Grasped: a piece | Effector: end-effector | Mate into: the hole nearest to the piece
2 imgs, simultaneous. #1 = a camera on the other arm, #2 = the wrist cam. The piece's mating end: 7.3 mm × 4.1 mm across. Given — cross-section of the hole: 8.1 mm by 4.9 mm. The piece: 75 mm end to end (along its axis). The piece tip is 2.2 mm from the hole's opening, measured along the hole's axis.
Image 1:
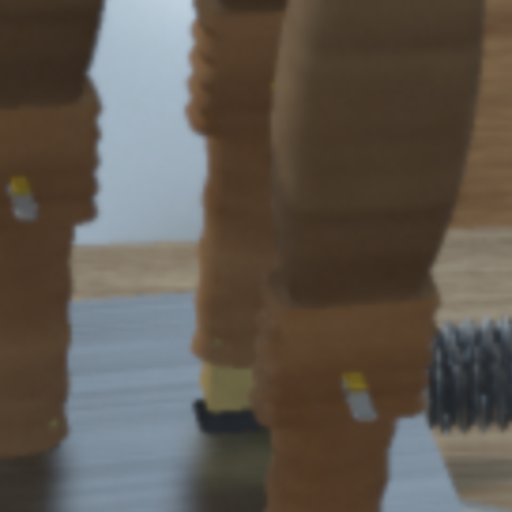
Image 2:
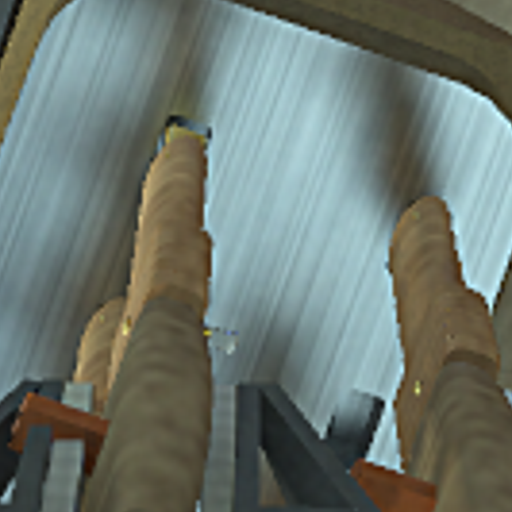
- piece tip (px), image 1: (243, 394)
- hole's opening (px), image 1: (239, 413)
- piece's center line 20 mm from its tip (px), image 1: (259, 218)
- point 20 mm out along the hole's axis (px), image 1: (255, 240)
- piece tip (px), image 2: (177, 162)
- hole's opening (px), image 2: (178, 157)
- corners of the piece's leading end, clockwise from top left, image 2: (170, 122), (208, 135), (184, 203), (146, 190)
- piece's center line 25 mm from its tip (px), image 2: (166, 268)
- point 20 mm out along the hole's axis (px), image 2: (171, 238)
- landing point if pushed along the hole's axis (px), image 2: (178, 154)
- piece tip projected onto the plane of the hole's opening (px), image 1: (241, 412)
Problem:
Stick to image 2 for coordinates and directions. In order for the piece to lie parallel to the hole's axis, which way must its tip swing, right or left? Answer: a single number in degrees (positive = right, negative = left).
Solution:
0
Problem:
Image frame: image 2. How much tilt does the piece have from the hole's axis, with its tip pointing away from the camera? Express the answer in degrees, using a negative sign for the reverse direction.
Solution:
0
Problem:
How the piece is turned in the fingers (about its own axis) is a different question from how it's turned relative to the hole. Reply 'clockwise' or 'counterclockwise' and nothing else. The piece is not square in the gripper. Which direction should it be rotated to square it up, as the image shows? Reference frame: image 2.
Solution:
counterclockwise
